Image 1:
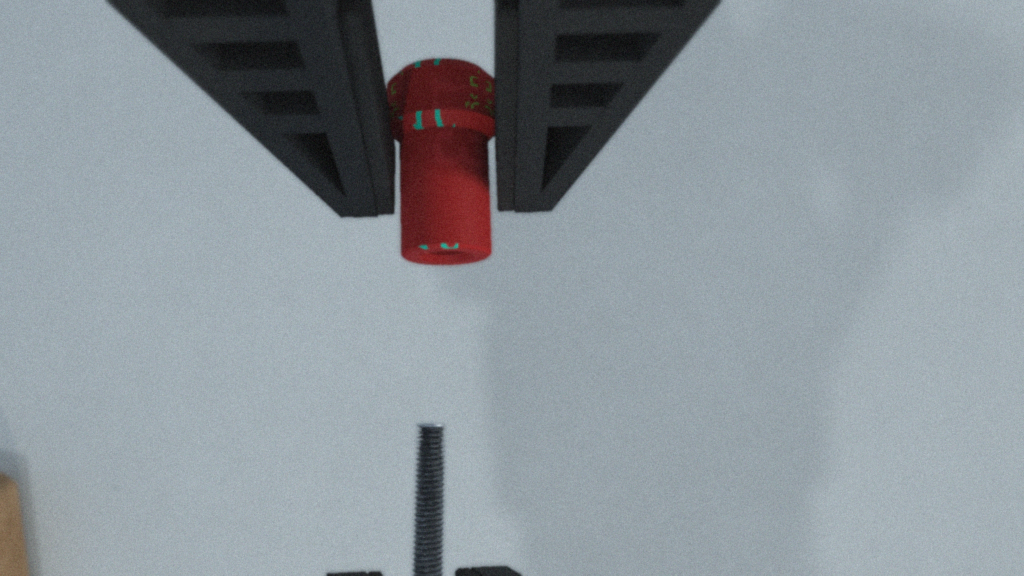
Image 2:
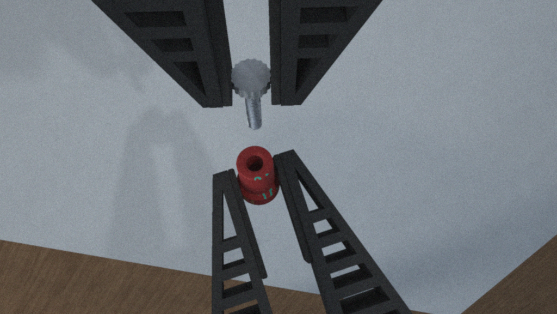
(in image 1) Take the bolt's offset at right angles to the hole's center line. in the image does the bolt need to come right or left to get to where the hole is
right
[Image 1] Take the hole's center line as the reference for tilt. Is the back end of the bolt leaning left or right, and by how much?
Left, 3°
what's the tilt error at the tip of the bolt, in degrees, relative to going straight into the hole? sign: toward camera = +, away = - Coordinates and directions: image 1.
+4°
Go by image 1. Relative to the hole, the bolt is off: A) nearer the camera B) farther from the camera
B
